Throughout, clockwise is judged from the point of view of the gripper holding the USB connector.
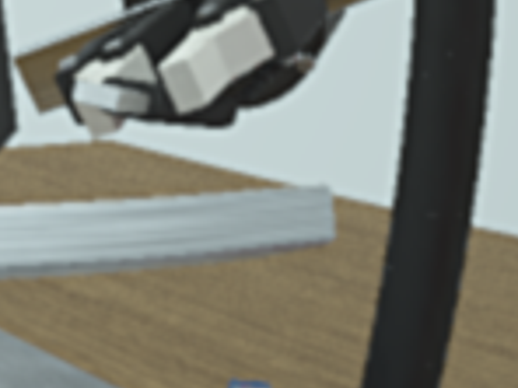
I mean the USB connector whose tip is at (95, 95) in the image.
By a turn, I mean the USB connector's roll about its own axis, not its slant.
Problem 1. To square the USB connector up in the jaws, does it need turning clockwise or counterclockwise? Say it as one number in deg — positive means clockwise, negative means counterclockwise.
26.2

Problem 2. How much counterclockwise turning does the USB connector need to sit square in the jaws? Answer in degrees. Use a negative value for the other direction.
-26.2
